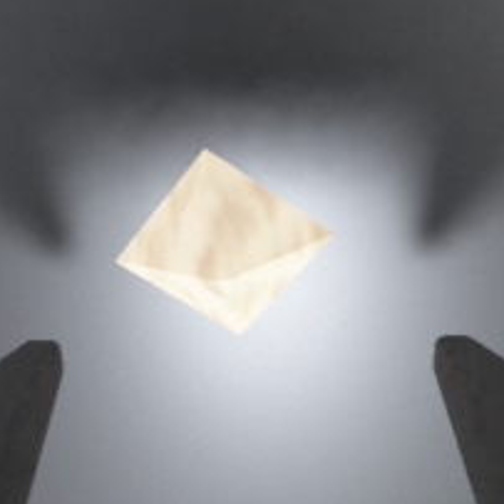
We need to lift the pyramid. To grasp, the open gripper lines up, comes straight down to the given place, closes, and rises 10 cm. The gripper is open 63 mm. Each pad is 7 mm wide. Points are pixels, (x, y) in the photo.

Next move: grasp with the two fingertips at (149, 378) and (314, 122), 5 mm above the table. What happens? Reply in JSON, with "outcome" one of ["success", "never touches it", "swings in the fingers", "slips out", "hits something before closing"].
{"outcome": "slips out"}
